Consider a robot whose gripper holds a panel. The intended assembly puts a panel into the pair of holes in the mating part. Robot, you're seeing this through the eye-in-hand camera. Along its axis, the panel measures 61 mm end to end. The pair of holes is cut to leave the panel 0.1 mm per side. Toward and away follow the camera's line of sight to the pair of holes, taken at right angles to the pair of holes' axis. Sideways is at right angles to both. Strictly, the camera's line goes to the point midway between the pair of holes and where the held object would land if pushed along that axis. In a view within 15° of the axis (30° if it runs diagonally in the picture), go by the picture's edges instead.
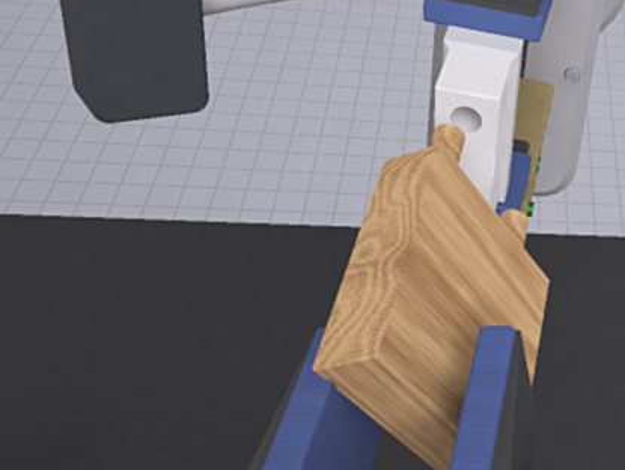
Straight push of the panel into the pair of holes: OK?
Not yet. Tilt the panel's tail end 6° to the near side, pivoting on its tip. Roll it 34° clockwise, as seen from its tail end. Move the panel 5 mm left and 3 mm to the far side. Then guide it straight in.
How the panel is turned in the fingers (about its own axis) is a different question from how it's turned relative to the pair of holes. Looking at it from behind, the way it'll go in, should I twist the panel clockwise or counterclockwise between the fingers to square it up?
clockwise
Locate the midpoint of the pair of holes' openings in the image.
[463, 169]
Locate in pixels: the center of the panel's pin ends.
[483, 177]
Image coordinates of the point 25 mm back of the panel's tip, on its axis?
[461, 267]
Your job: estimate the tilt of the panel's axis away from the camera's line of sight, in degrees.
46°
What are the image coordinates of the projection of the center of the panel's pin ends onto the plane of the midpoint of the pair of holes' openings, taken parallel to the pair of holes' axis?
[487, 164]
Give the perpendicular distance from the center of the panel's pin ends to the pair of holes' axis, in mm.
6 mm
